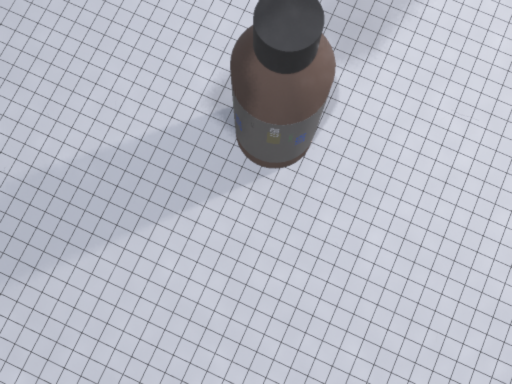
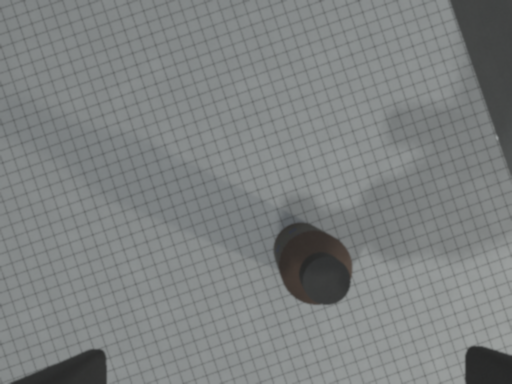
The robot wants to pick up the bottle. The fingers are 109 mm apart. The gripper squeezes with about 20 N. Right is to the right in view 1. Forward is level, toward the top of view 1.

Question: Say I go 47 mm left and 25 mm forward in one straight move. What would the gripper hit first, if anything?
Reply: Nothing
